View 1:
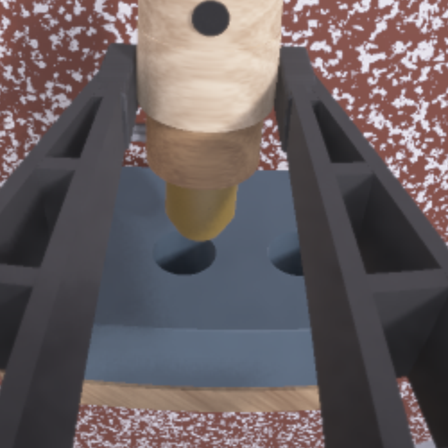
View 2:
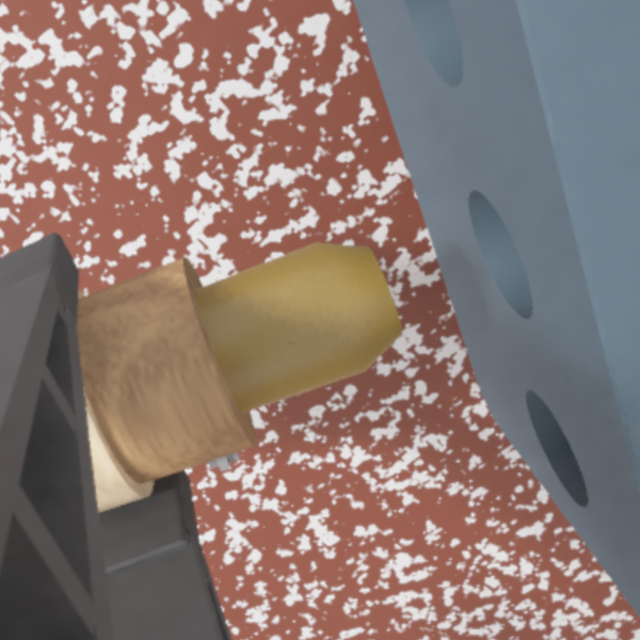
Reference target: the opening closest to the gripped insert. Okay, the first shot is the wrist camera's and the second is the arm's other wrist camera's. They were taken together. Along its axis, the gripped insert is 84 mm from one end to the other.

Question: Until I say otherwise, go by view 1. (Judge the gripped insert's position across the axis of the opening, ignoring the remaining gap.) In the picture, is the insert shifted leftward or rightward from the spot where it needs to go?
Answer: It's shifted rightward.
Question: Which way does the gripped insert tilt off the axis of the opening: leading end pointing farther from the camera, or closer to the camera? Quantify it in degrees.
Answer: closer, 2°
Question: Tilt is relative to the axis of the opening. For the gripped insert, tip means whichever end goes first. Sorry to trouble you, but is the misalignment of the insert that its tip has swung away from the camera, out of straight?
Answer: No
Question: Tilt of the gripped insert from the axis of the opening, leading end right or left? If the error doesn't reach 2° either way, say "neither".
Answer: neither
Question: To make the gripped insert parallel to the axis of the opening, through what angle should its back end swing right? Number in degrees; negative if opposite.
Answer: -1
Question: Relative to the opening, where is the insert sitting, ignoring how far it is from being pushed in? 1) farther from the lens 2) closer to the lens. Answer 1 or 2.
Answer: 2
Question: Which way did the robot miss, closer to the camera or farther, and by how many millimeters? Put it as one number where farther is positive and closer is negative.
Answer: -6.2 mm
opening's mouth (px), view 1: (184, 251)
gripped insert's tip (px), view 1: (199, 225)
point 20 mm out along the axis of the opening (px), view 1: (184, 207)
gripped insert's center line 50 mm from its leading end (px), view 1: (206, 78)
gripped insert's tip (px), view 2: (385, 290)
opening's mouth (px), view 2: (499, 254)
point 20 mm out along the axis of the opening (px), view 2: (371, 305)
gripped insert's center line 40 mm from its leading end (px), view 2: (137, 381)
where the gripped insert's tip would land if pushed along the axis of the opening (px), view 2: (507, 241)
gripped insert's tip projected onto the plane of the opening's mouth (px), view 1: (198, 265)
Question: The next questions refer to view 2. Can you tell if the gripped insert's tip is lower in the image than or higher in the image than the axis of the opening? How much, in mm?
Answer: higher, 1.4 mm
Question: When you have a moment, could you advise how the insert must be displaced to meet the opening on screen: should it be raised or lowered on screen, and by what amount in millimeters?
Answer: Lowered, 1.4 mm
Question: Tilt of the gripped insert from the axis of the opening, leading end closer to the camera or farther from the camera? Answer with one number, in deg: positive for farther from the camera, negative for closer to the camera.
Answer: -1
